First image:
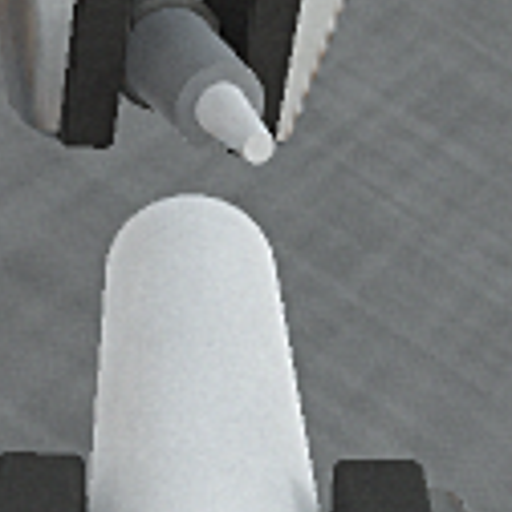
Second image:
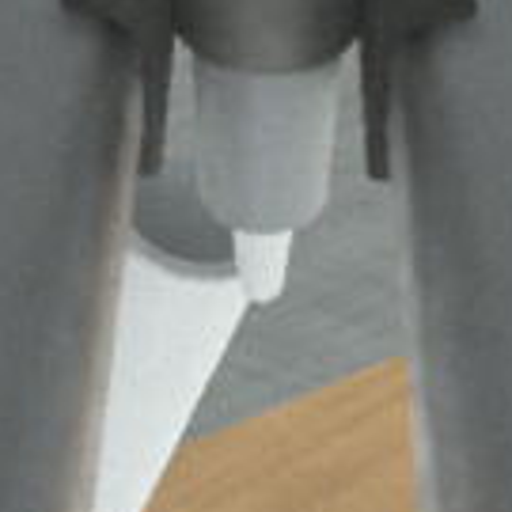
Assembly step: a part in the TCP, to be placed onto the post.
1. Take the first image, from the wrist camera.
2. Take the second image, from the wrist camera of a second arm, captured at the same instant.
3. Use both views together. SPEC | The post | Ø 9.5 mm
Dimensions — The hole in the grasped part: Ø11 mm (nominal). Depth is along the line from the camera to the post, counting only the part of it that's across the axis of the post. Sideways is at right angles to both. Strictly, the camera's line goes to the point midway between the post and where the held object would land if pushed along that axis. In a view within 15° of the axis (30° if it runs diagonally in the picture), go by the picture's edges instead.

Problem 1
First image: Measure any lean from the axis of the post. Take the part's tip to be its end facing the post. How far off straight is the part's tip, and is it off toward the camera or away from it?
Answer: 17°, away from the camera

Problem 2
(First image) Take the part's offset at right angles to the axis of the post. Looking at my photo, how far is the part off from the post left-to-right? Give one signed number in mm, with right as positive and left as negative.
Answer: -11.6 mm

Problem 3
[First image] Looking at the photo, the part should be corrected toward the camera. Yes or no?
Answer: Yes

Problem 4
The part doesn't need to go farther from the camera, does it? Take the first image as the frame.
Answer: No, it doesn't.

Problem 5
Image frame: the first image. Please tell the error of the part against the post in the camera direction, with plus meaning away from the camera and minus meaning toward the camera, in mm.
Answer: +2.8 mm

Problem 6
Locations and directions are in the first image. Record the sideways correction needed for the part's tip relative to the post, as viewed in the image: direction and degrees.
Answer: Left, 11°
